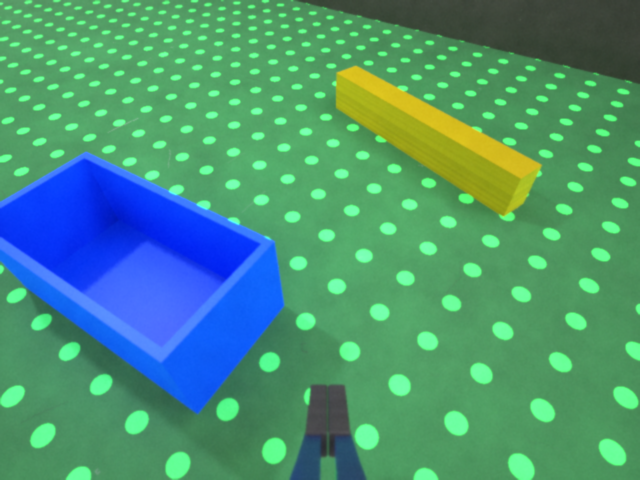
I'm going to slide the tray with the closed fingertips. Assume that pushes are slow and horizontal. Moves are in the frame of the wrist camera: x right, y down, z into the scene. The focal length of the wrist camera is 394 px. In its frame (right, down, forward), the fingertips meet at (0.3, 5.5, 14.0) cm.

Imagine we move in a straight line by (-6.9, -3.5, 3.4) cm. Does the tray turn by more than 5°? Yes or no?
No

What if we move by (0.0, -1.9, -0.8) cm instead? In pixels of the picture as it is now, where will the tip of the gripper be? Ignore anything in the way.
(328, 347)

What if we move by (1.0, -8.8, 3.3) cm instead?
(348, 163)

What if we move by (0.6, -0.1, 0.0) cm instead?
(344, 391)

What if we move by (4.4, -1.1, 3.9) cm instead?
(422, 337)
